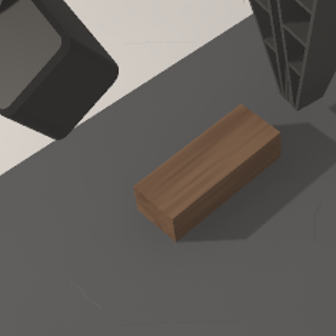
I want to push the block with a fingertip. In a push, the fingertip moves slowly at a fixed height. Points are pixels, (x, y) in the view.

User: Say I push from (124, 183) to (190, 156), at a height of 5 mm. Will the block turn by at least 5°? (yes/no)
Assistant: no
